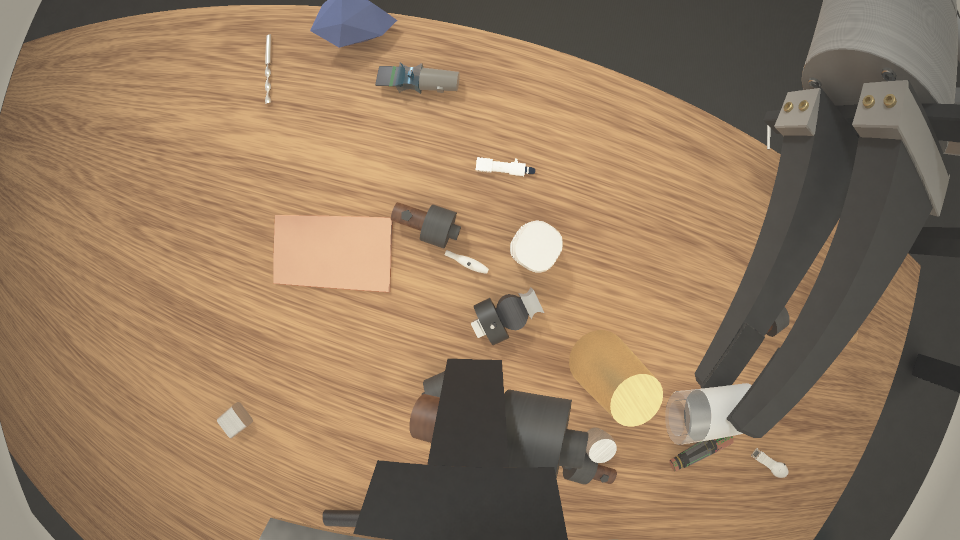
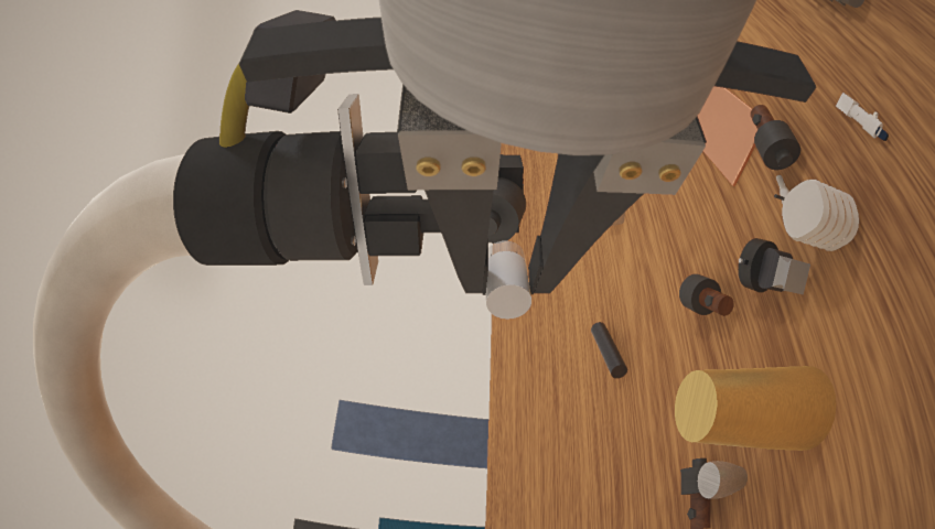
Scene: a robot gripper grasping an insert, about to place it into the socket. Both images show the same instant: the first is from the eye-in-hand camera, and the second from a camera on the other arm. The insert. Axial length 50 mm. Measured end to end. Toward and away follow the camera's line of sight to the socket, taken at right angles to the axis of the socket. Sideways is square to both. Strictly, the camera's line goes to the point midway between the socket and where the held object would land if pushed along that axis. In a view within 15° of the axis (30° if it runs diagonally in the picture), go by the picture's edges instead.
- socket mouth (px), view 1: (676, 418)
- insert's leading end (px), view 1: (585, 450)
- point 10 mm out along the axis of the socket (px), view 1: (648, 421)
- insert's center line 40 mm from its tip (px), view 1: (450, 424)
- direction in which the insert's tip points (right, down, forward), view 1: [0.95, 0.10, -0.31]
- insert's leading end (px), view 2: (486, 226)
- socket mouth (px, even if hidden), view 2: (504, 257)
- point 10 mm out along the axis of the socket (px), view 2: (502, 243)
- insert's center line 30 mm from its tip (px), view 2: (502, 196)
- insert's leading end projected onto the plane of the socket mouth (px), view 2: (489, 265)
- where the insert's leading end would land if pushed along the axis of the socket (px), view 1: (680, 441)

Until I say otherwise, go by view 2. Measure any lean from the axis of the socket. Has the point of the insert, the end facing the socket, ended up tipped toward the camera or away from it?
Toward the camera

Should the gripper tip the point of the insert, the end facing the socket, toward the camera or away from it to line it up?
Away from it

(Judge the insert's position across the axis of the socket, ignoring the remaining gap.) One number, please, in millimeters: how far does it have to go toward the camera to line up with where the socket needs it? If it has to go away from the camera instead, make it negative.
+3.7 mm

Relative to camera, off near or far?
Far
